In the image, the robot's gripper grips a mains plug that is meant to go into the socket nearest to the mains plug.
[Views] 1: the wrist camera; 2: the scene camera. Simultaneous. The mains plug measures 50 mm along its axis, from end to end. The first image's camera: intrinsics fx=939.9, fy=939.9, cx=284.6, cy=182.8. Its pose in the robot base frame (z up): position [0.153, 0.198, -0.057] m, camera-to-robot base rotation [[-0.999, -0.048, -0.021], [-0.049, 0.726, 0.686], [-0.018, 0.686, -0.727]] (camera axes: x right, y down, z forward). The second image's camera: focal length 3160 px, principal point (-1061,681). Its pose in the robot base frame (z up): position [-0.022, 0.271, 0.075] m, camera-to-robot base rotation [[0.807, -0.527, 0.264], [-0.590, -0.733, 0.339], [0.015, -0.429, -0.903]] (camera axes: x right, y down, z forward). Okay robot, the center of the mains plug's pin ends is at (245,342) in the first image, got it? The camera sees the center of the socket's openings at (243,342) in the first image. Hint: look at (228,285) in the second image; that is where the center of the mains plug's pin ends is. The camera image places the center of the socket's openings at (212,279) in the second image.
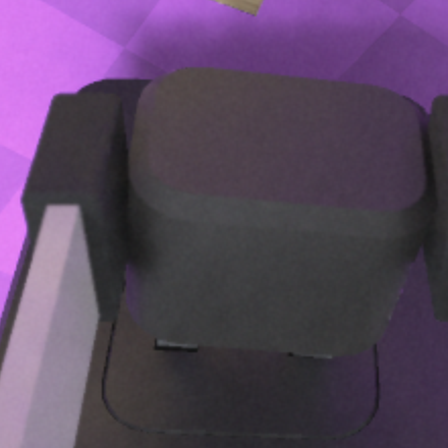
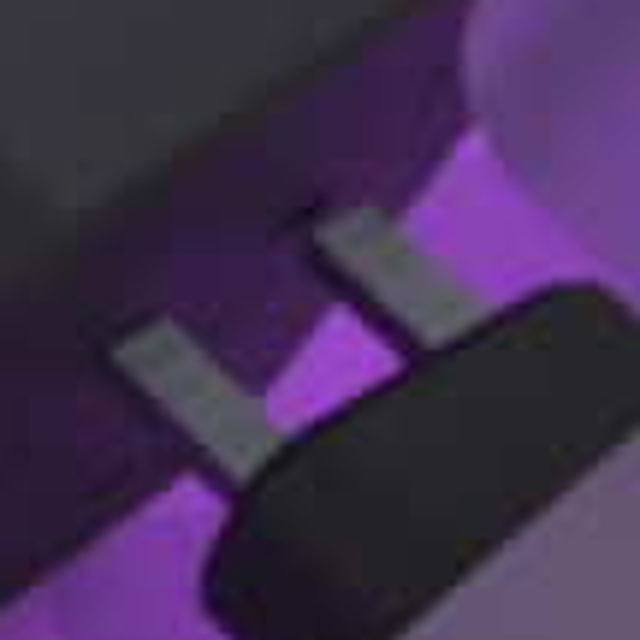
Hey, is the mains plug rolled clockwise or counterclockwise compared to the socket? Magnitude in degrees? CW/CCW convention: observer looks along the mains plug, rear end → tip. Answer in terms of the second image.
1.2° counterclockwise
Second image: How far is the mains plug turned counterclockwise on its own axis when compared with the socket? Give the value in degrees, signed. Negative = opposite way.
1.2
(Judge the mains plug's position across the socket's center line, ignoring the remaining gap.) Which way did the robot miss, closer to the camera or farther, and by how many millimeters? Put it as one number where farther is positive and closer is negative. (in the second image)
-1 mm
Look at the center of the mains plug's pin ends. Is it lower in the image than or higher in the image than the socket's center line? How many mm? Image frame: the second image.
1 mm higher
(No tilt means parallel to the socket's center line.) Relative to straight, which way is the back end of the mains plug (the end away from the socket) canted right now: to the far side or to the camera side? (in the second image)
Camera side
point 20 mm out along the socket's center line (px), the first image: (246,261)
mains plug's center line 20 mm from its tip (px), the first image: (260,272)
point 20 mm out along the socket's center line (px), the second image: (387,445)
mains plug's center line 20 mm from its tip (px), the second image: (399,449)
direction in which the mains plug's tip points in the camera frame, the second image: [-0.51, -0.73, 0.46]
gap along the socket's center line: 2 mm
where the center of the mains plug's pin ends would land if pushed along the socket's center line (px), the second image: (215,273)
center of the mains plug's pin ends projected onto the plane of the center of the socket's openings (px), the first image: (245,348)
